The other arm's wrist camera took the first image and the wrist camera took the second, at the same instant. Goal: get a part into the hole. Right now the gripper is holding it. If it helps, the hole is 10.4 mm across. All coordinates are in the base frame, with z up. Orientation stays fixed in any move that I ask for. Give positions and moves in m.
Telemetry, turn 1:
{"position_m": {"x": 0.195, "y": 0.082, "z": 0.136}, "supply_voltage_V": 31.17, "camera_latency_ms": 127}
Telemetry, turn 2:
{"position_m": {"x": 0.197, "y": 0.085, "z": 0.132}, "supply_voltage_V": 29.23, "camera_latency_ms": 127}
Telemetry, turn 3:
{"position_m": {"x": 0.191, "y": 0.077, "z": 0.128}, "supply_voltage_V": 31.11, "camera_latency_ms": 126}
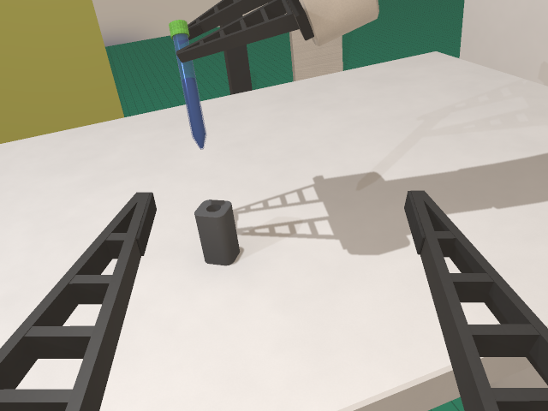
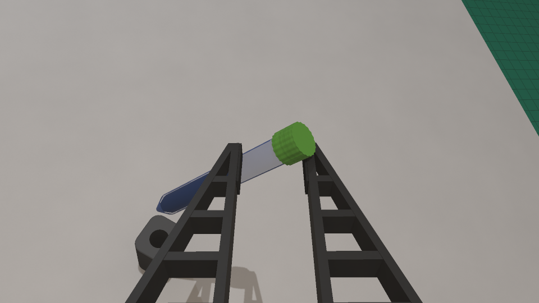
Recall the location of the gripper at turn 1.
{"x": 0.195, "y": 0.082, "z": 0.136}

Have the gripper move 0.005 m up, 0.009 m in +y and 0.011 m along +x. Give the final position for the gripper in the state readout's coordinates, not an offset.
{"x": 0.202, "y": 0.086, "z": 0.133}
